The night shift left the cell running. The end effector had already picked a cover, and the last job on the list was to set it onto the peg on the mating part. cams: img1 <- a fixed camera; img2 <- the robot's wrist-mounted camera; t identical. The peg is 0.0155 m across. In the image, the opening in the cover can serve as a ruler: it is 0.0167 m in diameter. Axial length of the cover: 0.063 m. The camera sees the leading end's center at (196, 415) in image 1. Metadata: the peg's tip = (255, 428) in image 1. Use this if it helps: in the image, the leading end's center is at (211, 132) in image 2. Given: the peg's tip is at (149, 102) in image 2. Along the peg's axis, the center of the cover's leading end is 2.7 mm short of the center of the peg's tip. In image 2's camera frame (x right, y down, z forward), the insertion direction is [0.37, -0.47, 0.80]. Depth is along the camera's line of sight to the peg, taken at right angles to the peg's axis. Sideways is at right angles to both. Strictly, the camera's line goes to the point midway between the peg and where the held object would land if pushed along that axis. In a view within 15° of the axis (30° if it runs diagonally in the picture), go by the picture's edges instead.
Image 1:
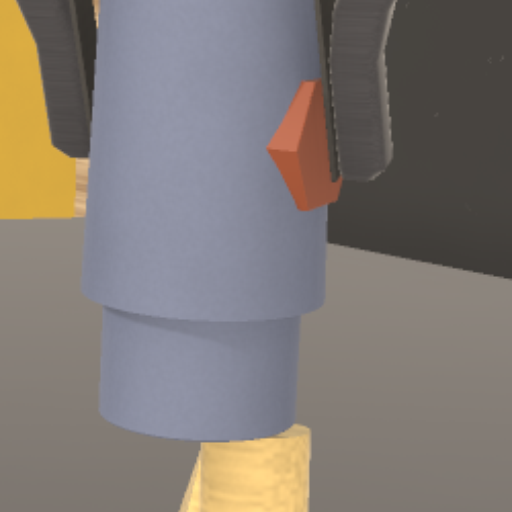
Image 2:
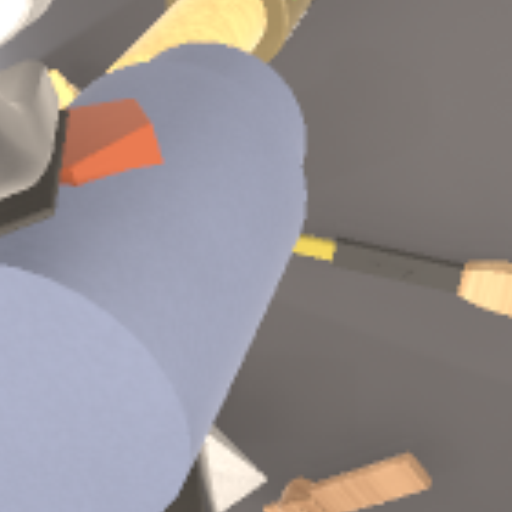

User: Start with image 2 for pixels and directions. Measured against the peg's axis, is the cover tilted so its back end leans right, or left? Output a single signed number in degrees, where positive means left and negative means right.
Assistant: 0

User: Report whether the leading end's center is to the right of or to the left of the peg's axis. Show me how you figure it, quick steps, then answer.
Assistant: Leading end at (211, 132), peg at (149, 102)
Gap along the axis ≈ 2.7 mm
Pushed straight on, it lands at (217, 123)
Its miss has a component of 67.2 px right
Scale that way ≈ 6.84 px/mm
Offset = 67.2 / 6.84 = 9.8 mm
Answer: Right

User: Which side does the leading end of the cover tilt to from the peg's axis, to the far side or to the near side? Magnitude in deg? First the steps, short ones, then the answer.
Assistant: Leading end at (211, 132)
50 mm back along its center line: (76, 332)
If it were straight, that would be at (54, 355)
The difference has a component of 30.3 px to the near side
At about 6.48 px/mm, that's 30.3 / 6.48 = 4.7 mm
Its back end leans asin(4.7 / 50) = 5° that way, so its leading end points to the far side
Answer: Far side, 5°
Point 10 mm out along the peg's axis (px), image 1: (257, 359)
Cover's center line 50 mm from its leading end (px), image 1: (213, 60)
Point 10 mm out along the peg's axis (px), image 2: (123, 132)
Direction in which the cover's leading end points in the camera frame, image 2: [0.32, -0.41, 0.85]
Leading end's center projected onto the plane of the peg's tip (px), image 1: (196, 435)
